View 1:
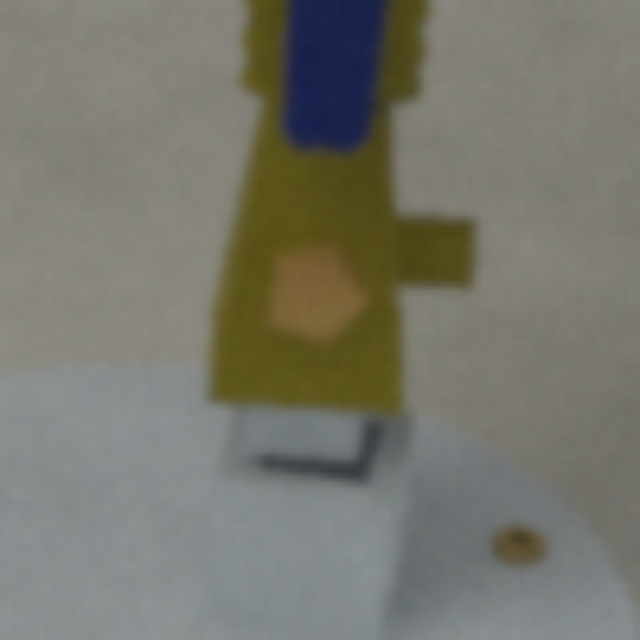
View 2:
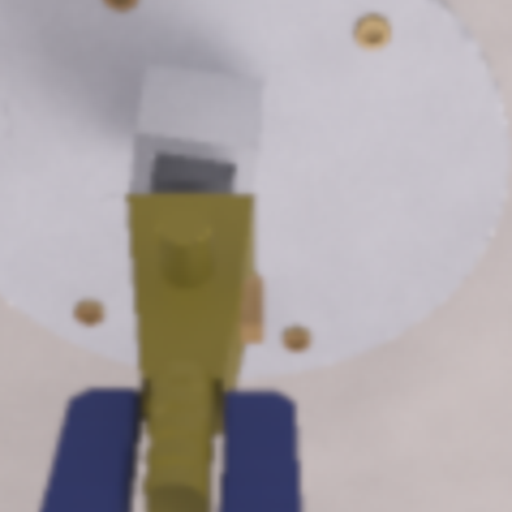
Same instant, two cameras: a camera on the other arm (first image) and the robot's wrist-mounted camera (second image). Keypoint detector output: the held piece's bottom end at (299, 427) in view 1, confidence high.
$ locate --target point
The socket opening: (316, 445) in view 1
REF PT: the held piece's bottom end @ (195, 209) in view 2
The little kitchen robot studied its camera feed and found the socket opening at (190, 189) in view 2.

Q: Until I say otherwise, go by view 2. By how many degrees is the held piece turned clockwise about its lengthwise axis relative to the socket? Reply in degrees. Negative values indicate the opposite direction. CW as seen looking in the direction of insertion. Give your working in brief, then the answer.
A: Across its tip, its midline runs from (158, 210) to (233, 209)
Matched to the socket, that would run from (158, 205) to (232, 214)
So it's rolled about 9° counterclockwise
So: -9
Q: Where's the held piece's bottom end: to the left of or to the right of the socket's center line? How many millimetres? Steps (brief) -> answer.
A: Tip at (195, 209), socket at (190, 189)
Gap along the axis ≈ 1.9 mm
Pushed straight in, it lands at (196, 199)
Its miss has a component of 6.7 px right
Scale that way ≈ 8.65 px/mm
Offset = 6.7 / 8.65 = 0.8 mm
So: Right, 0.8 mm
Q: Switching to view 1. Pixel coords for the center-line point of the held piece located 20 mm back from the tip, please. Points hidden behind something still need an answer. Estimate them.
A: (319, 204)
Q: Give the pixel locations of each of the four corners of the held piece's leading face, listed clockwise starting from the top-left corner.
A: (246, 394), (354, 401), (355, 460), (243, 453)
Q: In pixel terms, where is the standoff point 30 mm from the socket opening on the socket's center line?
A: (351, 102)
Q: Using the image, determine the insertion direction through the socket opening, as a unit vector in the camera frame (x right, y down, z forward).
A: [-0.02, 0.83, 0.56]
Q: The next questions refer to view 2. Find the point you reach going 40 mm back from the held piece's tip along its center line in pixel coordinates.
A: (179, 487)
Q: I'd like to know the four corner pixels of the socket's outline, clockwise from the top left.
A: (154, 151), (237, 163), (226, 225), (146, 215)
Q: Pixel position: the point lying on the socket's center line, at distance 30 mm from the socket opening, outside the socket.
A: (171, 380)
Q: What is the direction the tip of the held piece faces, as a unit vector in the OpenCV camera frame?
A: [-0.02, -0.68, 0.74]
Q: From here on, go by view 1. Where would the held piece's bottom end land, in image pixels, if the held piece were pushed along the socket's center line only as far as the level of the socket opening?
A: (297, 447)
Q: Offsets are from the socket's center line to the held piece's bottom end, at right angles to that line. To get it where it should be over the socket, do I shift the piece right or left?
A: right
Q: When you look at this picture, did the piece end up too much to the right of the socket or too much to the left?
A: left
